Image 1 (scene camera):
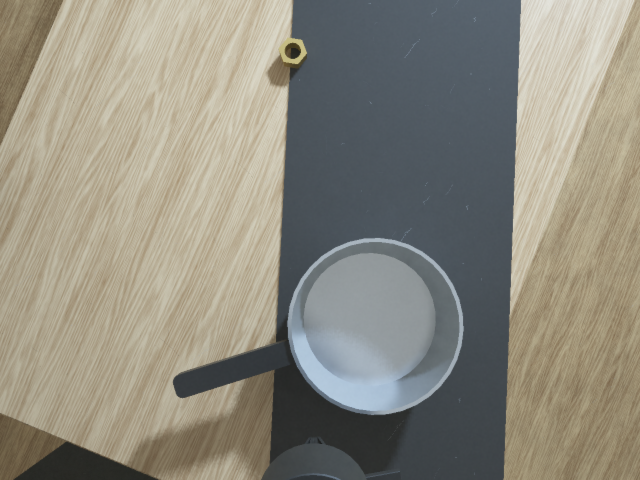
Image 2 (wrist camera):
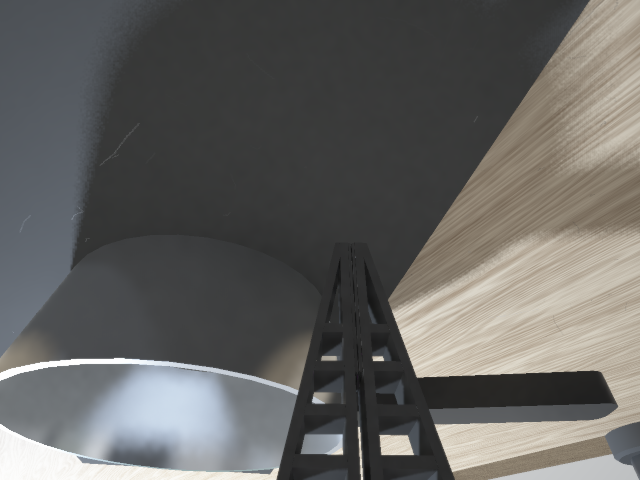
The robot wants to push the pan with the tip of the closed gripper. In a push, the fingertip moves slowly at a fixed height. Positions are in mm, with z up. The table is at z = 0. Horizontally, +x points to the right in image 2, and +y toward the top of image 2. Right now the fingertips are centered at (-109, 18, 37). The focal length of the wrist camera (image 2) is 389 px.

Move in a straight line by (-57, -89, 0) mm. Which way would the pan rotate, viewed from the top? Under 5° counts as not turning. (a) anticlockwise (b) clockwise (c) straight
c
